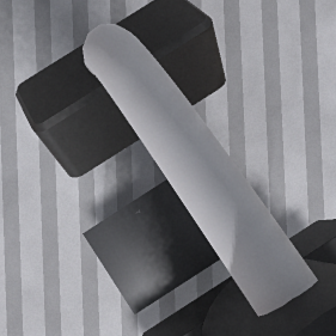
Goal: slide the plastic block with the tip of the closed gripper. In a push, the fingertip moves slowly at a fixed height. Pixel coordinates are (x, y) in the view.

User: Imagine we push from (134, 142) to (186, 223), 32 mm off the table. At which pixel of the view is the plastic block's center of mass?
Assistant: (156, 242)

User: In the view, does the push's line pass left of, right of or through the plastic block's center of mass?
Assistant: Right of it

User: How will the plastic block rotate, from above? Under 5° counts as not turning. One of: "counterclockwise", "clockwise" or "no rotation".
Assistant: clockwise
